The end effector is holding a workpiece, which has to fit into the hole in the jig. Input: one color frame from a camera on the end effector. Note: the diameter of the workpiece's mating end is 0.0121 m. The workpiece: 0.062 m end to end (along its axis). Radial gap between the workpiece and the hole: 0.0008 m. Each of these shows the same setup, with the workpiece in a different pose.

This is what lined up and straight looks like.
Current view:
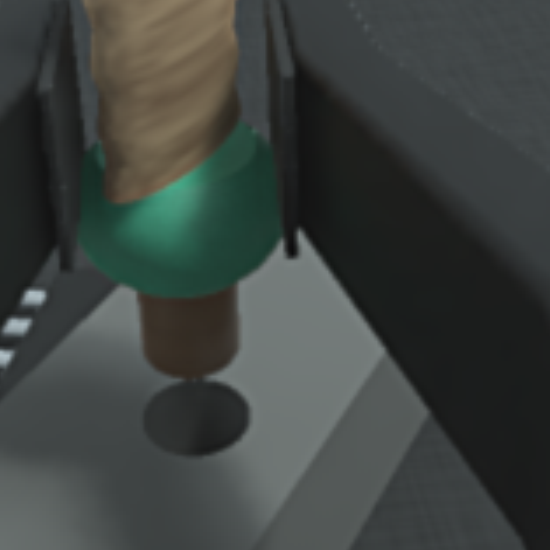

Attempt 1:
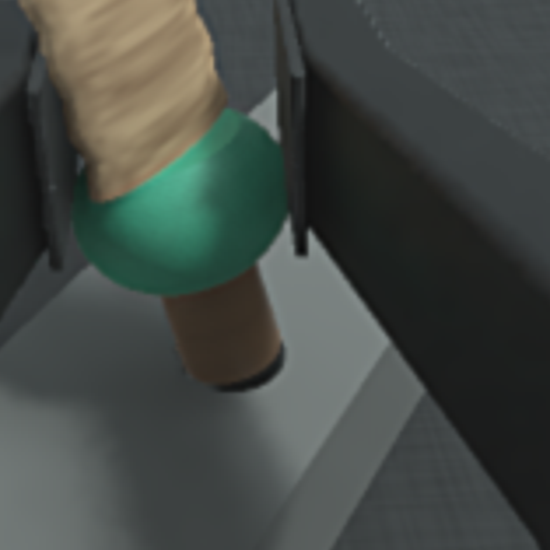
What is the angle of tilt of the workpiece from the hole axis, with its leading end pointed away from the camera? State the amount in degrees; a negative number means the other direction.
-9
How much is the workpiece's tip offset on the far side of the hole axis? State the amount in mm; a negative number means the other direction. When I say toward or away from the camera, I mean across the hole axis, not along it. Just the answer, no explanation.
-4
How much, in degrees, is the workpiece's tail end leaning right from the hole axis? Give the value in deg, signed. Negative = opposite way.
-18

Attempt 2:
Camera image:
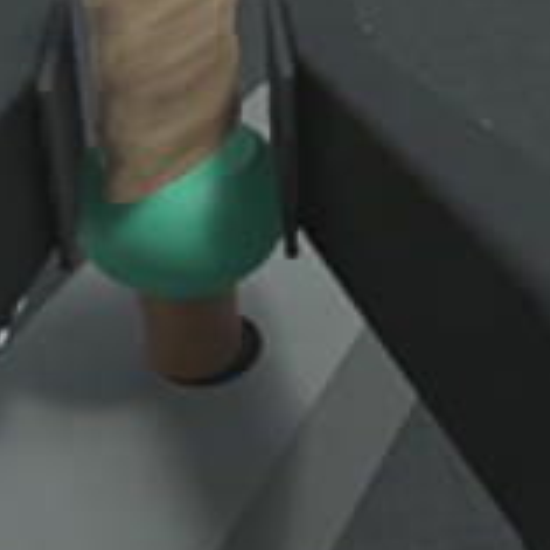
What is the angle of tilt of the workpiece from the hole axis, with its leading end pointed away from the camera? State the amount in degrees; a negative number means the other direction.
-2
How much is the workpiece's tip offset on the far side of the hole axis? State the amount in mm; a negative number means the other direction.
0
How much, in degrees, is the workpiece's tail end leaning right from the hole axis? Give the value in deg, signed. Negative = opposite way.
4

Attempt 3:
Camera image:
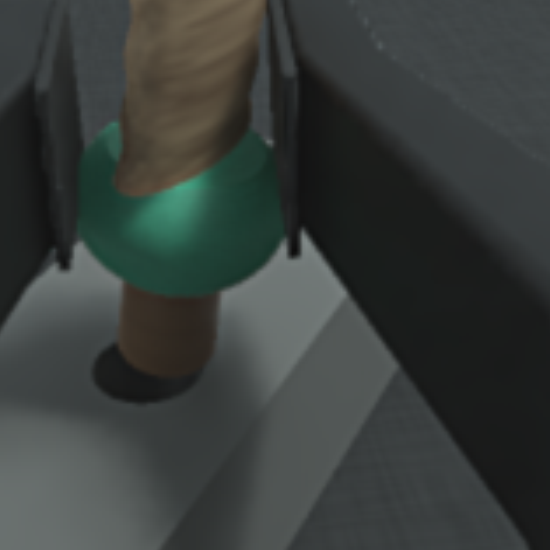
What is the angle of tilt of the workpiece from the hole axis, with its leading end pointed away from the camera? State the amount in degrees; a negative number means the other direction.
5
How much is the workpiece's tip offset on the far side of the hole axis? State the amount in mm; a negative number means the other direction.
2
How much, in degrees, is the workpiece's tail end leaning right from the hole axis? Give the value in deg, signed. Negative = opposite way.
8

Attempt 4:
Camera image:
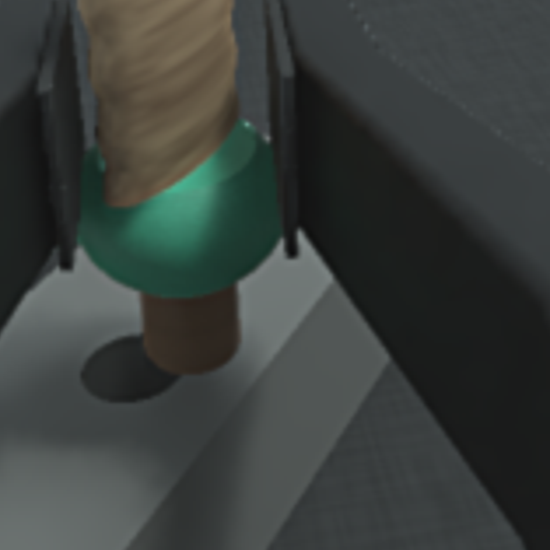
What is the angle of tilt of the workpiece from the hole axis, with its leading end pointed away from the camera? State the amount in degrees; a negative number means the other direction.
5
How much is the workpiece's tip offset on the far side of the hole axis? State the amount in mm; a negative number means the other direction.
-6
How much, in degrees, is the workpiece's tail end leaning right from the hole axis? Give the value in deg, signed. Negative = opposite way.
3

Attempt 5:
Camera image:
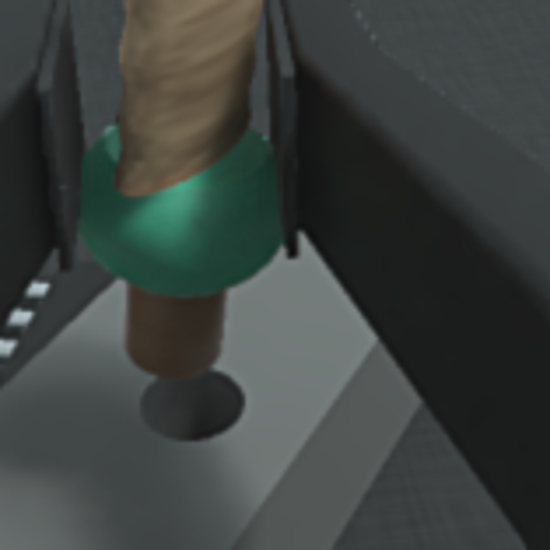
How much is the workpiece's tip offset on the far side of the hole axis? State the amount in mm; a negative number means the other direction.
-4
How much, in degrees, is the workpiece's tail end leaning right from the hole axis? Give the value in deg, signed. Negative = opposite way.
7

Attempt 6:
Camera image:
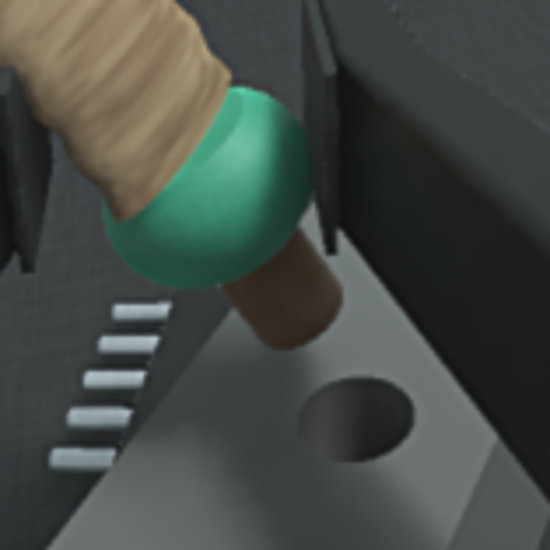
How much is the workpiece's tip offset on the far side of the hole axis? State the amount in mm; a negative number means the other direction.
10
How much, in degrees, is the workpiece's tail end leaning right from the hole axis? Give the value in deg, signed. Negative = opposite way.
-20
